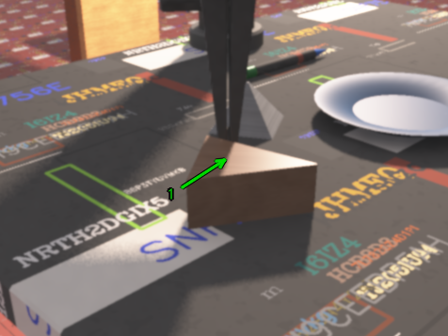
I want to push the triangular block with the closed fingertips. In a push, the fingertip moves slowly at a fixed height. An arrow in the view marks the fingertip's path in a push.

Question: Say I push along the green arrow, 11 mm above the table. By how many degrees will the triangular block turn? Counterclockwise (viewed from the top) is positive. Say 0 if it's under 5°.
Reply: -18
